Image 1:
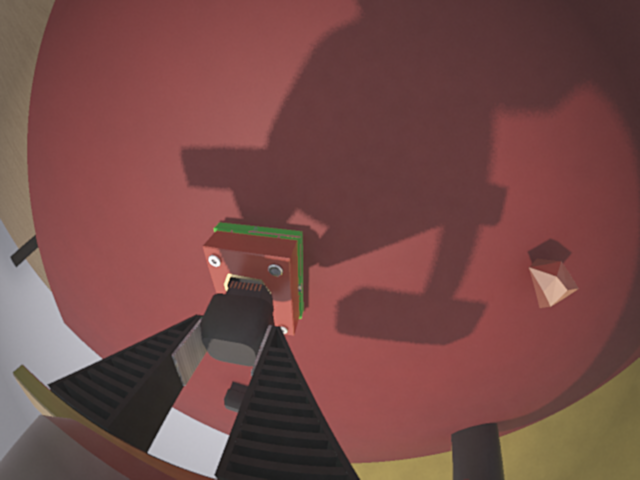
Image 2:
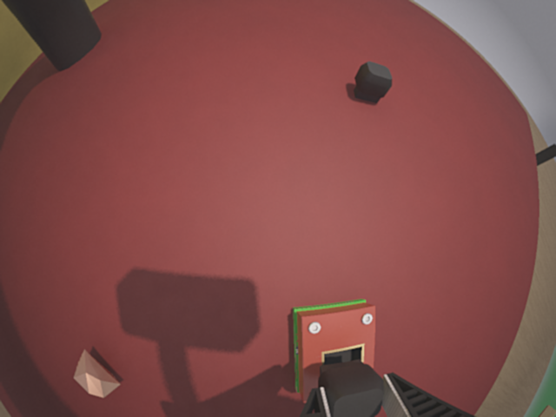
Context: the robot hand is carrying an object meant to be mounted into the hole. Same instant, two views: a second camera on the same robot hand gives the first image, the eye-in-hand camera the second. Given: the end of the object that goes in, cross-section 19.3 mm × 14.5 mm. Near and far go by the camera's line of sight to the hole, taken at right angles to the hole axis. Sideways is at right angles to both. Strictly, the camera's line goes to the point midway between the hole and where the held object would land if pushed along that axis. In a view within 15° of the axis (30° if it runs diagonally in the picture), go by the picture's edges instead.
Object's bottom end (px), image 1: (249, 295)
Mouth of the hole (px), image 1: (247, 291)
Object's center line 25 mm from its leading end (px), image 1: (232, 346)
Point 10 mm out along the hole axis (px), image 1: (238, 308)
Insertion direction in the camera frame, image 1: [0.15, -0.55, 0.82]
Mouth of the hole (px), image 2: (343, 363)
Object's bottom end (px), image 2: (339, 375)
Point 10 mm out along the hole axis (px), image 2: (351, 371)
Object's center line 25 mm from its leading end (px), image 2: (356, 403)
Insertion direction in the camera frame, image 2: [-0.10, 0.24, 0.97]
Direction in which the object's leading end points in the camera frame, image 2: [0.00, 0.23, 0.97]
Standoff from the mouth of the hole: 5.0 mm
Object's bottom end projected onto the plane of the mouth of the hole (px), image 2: (336, 370)
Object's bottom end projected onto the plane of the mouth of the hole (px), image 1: (254, 286)
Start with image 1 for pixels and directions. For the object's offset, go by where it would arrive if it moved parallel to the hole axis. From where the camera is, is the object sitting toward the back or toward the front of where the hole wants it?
front
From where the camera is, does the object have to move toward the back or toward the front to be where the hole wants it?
back
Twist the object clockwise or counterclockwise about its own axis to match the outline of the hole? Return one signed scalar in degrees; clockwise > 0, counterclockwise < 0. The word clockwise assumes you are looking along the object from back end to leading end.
0
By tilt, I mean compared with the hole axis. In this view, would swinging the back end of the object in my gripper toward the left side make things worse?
No
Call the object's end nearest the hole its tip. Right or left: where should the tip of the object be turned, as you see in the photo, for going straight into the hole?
right
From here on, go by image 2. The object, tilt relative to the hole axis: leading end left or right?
Right
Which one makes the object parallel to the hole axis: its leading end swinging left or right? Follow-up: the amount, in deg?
Left, 5°
